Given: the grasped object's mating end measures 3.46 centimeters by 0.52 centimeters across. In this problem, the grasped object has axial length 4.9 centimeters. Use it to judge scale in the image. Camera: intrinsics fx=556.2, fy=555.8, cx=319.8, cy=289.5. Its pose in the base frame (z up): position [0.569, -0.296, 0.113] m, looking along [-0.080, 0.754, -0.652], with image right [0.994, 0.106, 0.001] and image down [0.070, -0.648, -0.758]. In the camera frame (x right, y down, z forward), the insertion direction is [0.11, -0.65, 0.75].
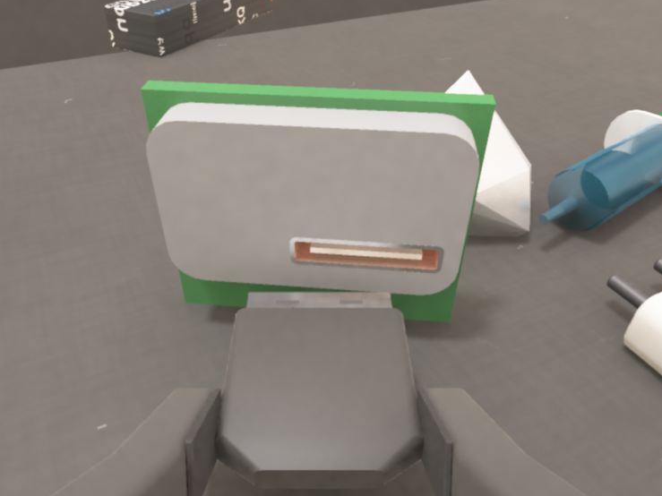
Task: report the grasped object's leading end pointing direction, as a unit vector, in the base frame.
[-0.11, 0.99, -0.01]
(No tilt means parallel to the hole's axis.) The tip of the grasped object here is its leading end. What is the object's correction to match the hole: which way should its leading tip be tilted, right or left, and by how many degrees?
Right, 6 degrees
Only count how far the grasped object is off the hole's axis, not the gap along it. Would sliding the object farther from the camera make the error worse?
Yes
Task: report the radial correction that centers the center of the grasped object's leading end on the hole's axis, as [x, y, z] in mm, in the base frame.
[10.6, 0.0, 8.4]
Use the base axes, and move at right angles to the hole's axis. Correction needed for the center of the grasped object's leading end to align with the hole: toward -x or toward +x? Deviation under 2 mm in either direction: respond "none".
+x
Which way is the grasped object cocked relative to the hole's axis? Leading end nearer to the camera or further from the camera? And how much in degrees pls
further, 1 degree
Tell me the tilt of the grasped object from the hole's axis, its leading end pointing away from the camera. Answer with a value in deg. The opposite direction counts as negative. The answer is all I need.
1
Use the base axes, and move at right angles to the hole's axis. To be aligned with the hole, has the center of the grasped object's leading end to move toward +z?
yes
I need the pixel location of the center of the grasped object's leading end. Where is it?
(319, 299)
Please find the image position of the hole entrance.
(365, 255)
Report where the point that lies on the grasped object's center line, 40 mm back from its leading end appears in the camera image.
(319, 436)
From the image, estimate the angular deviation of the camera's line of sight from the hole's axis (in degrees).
37 degrees
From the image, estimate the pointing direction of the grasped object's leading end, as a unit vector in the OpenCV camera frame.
[0.00, -0.64, 0.77]
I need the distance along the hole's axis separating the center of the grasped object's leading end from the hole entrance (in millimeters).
8.2 mm
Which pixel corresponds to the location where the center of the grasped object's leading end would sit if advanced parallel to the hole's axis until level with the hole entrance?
(322, 278)
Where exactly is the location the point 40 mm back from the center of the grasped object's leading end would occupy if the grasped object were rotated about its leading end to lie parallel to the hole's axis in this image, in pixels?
(296, 436)
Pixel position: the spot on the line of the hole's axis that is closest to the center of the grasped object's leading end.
(364, 276)
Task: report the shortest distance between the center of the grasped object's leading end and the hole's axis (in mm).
13.6 mm
